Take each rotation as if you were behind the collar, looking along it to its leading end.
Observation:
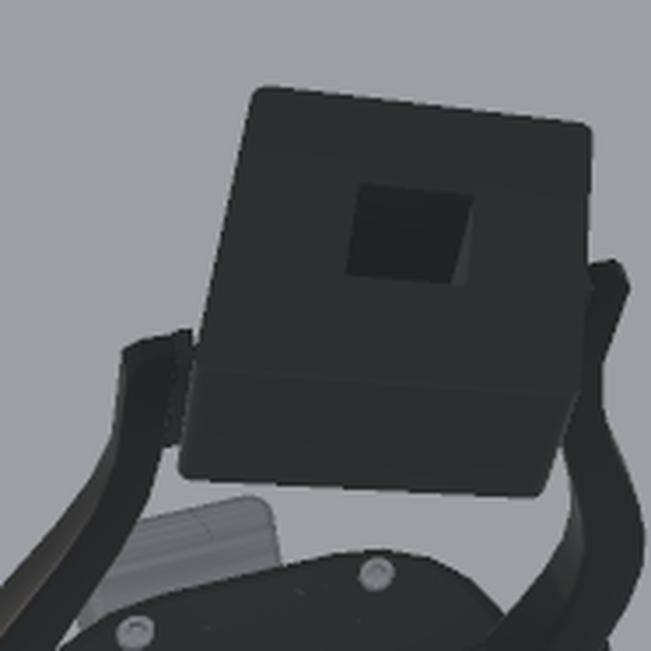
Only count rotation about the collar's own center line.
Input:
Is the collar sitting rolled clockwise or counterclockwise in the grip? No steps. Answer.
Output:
Counterclockwise

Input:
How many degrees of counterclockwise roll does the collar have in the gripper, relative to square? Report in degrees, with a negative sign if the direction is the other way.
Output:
18
